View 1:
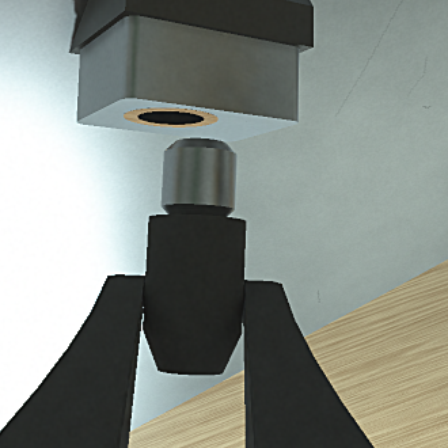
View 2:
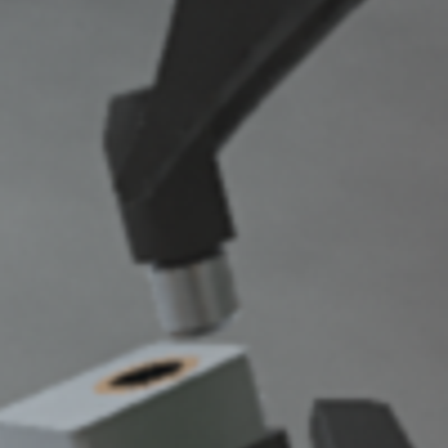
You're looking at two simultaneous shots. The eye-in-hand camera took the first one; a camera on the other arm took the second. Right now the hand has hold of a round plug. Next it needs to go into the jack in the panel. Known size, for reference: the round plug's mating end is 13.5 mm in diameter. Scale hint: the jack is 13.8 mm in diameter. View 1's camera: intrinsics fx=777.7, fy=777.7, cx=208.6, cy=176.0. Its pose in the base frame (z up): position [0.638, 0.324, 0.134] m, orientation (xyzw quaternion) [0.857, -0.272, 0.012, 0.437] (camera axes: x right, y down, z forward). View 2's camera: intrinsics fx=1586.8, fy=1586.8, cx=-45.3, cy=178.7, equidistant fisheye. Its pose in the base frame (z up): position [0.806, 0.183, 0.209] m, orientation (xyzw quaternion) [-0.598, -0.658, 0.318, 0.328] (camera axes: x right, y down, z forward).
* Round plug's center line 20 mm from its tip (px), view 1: (195, 252)
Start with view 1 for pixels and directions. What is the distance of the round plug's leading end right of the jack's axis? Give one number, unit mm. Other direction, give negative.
+6
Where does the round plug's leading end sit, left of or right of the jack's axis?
Right
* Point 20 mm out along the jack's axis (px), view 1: (167, 215)
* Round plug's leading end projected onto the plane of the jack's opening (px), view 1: (202, 100)
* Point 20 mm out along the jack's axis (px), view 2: (116, 265)
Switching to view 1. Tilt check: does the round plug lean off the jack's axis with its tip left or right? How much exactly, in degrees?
1 degree right
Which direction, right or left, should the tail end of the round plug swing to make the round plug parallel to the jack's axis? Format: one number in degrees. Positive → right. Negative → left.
+1
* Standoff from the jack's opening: 8 mm
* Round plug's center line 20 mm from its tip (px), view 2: (175, 212)
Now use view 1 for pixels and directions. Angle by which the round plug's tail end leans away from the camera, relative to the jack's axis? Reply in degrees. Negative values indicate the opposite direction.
-1
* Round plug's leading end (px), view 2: (204, 329)
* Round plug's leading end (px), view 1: (200, 143)
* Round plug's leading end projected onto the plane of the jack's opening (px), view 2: (217, 374)
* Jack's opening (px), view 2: (146, 374)
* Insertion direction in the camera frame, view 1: [0.03, -0.99, 0.13]
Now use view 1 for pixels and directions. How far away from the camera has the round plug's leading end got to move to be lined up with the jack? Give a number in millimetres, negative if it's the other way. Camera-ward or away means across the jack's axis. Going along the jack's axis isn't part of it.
+17
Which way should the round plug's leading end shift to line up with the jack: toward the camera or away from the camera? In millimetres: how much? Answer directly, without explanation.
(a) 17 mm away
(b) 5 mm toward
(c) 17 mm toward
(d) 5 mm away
a
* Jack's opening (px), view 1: (170, 117)
